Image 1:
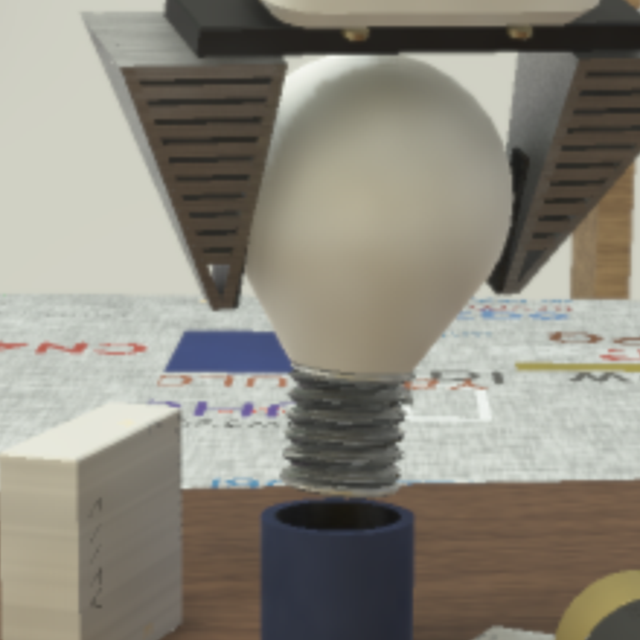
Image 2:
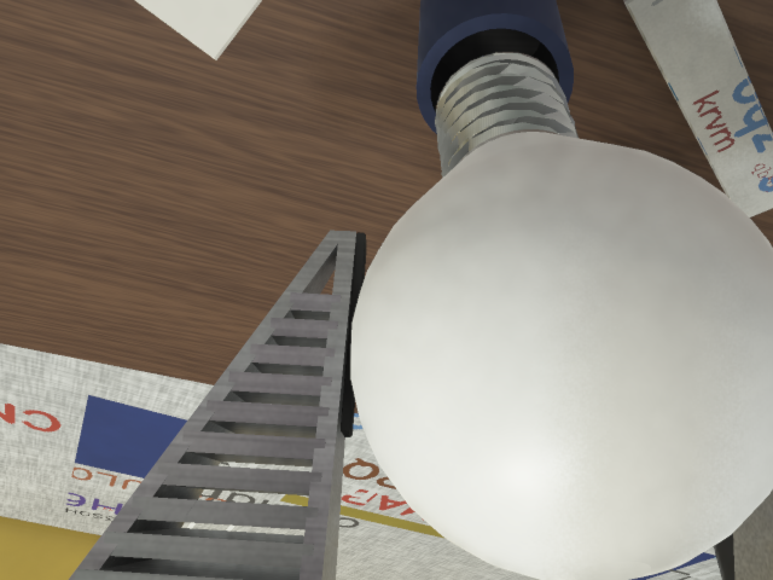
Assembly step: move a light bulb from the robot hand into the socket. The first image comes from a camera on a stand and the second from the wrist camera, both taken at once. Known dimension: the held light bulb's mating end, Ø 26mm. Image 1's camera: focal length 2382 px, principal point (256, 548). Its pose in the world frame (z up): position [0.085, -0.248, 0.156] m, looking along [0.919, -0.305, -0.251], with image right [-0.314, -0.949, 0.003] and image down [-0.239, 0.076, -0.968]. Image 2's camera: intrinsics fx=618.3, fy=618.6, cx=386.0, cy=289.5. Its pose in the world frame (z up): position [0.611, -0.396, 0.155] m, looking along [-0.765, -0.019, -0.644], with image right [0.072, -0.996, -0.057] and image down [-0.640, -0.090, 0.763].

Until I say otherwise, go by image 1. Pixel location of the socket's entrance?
(337, 515)
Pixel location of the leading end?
(339, 486)
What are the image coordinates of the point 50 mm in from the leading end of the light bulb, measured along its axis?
(362, 247)
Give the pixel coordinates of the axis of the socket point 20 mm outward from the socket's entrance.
(338, 422)
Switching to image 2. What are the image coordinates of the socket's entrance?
(493, 89)
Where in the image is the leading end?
(497, 107)
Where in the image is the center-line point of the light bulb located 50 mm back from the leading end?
(544, 299)
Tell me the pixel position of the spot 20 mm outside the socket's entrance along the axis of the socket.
(499, 148)
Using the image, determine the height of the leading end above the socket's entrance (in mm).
6.4 mm
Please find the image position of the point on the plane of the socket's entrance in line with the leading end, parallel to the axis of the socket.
(495, 90)
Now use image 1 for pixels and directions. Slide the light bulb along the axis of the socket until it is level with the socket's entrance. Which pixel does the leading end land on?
(339, 515)
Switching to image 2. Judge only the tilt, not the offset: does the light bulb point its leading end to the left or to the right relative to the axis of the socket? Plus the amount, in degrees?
left, 5 degrees
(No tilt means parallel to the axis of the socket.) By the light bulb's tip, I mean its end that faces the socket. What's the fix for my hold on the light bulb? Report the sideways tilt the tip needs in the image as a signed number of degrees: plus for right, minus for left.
5°
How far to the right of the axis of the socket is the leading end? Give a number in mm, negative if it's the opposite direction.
0.3
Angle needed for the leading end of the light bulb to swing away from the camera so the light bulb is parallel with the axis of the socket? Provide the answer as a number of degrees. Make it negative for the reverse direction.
2
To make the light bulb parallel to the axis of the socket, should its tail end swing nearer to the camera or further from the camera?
nearer
